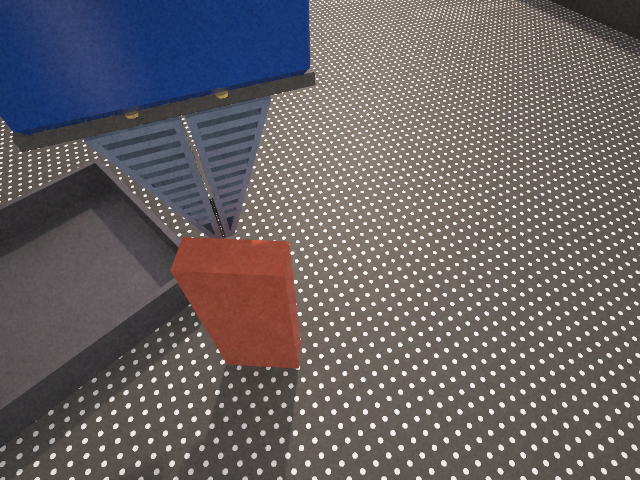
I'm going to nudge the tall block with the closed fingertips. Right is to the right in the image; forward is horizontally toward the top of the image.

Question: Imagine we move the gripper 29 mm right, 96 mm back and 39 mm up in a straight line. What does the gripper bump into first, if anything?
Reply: The tall block
